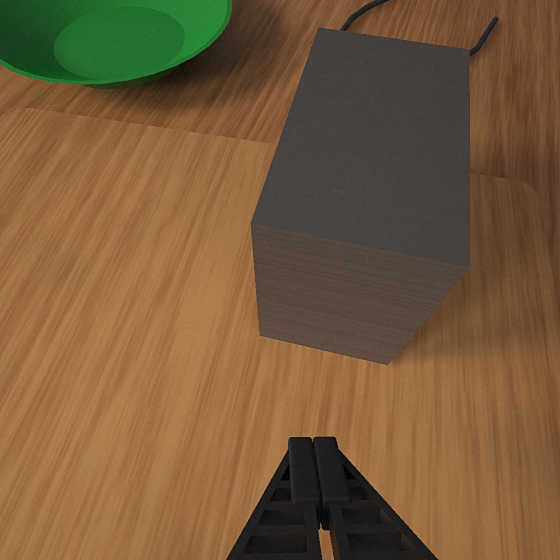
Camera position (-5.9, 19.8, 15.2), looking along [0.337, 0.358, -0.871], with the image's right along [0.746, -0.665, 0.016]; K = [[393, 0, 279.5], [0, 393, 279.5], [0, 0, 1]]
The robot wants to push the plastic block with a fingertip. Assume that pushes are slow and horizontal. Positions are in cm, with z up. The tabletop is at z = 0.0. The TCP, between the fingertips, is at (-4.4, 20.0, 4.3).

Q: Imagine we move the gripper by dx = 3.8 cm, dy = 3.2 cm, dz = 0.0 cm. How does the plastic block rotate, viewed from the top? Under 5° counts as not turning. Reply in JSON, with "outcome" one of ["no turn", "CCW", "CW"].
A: {"outcome": "no turn"}

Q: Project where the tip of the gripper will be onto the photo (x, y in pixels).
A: (328, 282)

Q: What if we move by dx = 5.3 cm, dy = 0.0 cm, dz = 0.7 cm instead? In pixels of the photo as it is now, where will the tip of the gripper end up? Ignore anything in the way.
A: (448, 312)

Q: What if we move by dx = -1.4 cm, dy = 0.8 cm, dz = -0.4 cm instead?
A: (250, 467)

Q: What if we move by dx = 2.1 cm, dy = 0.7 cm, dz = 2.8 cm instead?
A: (370, 338)
